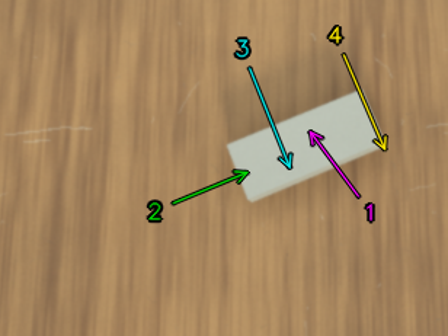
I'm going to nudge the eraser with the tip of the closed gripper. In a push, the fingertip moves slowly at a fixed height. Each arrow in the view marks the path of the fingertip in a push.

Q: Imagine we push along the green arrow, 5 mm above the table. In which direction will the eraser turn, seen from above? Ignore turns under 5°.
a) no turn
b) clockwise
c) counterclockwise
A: a
